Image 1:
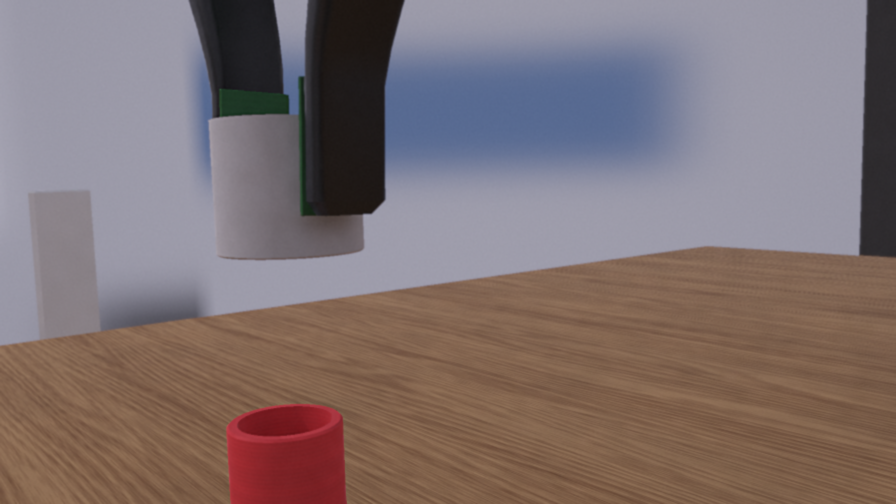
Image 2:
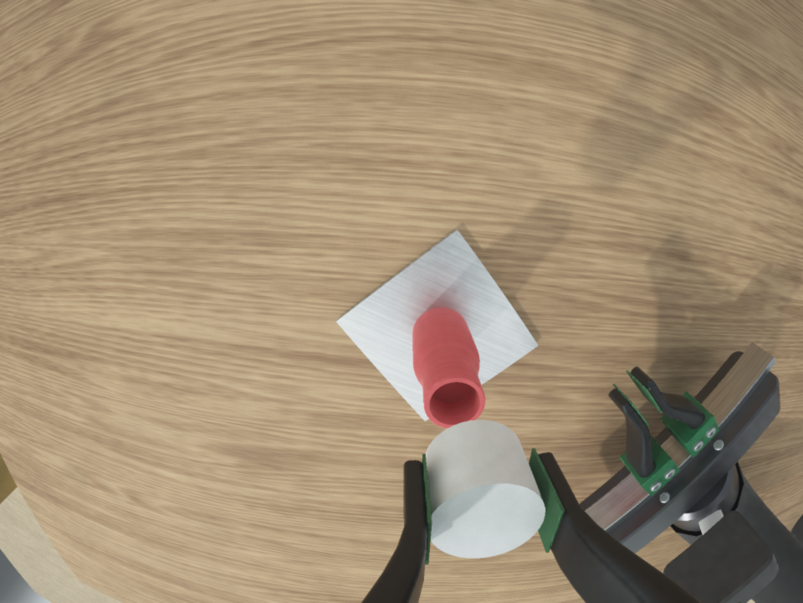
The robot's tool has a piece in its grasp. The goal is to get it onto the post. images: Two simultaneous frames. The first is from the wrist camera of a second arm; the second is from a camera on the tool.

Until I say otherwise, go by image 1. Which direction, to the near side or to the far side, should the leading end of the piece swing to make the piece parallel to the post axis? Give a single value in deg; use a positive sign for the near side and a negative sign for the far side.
0

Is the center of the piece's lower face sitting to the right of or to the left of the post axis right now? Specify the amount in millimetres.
Right, 2 mm

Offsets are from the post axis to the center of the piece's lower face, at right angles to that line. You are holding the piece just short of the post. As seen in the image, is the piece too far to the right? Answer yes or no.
Yes
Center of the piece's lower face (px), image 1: [291, 252]
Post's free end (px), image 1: [285, 420]
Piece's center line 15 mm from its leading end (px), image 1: [287, 153]
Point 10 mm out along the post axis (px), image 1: [282, 358]
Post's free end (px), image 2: [454, 404]
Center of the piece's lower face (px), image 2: [473, 458]
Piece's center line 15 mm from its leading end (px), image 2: [483, 506]
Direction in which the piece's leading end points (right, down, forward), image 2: [0.02, -0.29, 0.96]
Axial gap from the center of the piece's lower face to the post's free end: 27 mm
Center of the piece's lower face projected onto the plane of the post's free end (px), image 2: [460, 399]
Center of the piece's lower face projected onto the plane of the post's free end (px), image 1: [299, 419]

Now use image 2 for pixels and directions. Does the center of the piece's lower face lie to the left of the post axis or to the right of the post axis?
Right

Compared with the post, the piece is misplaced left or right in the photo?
Right
